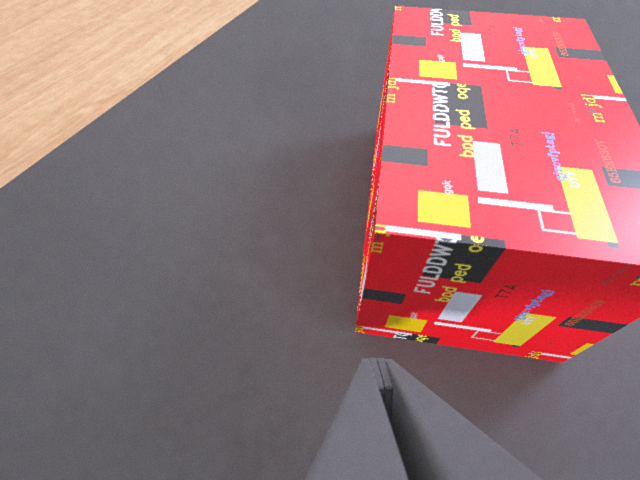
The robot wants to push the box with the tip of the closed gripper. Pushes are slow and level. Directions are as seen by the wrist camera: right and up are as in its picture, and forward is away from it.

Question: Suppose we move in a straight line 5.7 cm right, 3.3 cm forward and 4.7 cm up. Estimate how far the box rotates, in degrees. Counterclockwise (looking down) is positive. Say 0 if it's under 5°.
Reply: 9
